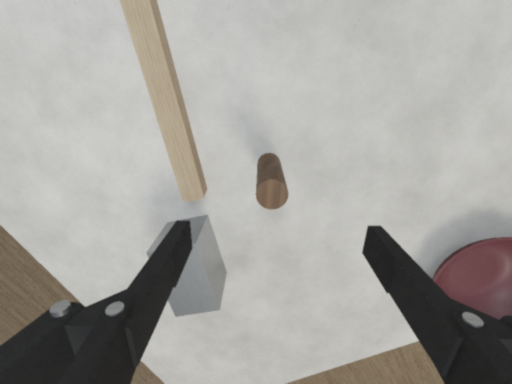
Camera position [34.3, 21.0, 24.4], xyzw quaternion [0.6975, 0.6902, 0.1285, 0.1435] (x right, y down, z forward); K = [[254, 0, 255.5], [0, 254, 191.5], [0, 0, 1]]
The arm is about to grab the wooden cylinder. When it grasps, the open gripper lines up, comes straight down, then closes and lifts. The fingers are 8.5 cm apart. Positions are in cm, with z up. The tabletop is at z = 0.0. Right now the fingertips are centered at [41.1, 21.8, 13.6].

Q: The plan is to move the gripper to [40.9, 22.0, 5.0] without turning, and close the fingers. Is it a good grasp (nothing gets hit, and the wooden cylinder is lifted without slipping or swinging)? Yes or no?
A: Yes

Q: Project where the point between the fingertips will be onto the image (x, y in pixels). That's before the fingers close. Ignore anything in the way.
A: [273, 176]
